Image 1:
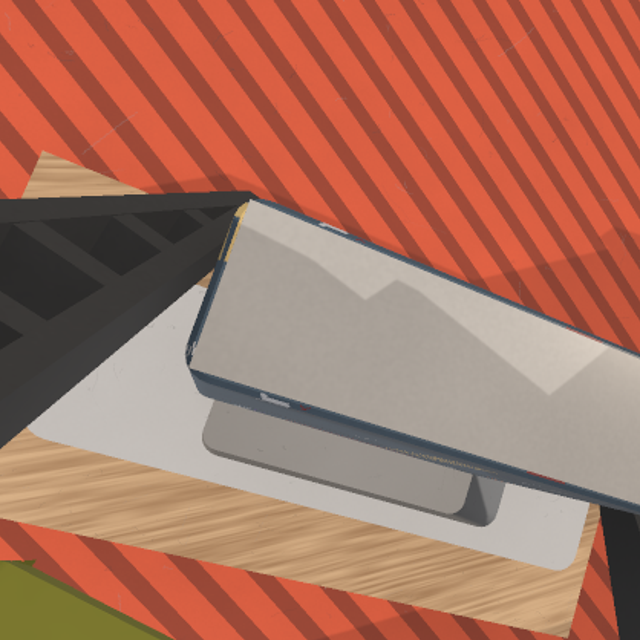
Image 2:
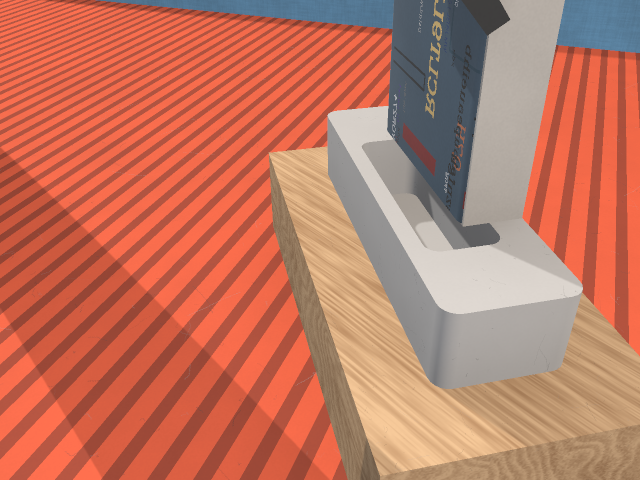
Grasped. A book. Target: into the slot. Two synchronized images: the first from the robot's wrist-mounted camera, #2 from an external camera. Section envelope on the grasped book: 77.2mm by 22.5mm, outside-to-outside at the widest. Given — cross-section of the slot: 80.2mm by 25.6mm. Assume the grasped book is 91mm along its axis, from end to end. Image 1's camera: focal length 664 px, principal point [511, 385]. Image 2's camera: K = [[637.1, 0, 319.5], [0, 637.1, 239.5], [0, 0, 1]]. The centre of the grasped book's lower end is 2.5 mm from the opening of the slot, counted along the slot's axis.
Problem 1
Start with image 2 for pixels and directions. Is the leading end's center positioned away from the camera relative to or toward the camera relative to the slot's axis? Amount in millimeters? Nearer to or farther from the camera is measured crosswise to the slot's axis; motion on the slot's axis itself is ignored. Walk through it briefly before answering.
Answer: Image 2: leading end at [446, 168], slot at [422, 186]
Image 1: leading end at [364, 397], slot at [372, 446]
Let g be the gap along the axis, d the offset away from image 2's camera, and s the offset to the right in image 2
s ≈ 7.8 mm
In image 2 it looks 7.3 mm out along the axis: 0.88 g + 0.48 d - 0.01 s = 7.3
In image 1 it looks -5.1 mm out along the axis: 0.23 g - 0.86 d + 0.46 s = -5.1
Solving: g = 2.5 mm, d = 10.8 mm
Answer: Away, 10.8 mm
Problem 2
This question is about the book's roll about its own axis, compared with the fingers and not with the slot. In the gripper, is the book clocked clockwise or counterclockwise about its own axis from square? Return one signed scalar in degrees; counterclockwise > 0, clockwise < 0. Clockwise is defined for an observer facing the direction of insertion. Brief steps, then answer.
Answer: Across its leading end, its midline runs from [419, 171] to [472, 164]
Square in the fingers, that would run from [417, 167] to [475, 169]
So it's rolled about 18° counterclockwise
Answer: +18
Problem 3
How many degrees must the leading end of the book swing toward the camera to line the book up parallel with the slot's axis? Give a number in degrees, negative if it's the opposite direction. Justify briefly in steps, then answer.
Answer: If it were straight, the book would be seen about 63° from end-on
It's seen about 63° from end-on
Its tail end leans 63 - 63 = 0°
Answer: 0
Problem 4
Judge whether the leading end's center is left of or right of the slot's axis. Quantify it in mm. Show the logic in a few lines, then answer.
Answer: Leading end at [446, 168], slot at [422, 186]
Gap along the axis ≈ 2.5 mm
Pushed straight in, it lands at [445, 174]
Its miss has a component of 21.6 px right
Scale that way ≈ 2.77 px/mm
Offset = 21.6 / 2.77 = 7.8 mm
Answer: Right, 7.8 mm
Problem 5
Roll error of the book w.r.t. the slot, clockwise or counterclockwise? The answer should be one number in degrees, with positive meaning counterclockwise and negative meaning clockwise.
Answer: +1
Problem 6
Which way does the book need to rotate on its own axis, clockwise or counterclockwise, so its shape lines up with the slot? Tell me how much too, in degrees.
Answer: Clockwise, 1°
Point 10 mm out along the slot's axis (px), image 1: [381, 448]
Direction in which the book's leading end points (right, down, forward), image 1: [-0.42, 0.03, 0.91]
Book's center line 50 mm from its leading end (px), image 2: [461, 31]
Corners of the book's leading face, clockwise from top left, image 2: [386, 129], [434, 124], [522, 217], [461, 226]
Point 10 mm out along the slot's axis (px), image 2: [424, 161]
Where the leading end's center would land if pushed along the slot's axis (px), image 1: [361, 397]
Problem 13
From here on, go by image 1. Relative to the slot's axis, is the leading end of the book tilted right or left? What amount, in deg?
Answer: 0°
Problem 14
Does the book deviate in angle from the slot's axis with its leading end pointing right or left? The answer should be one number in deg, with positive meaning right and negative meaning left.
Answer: 0
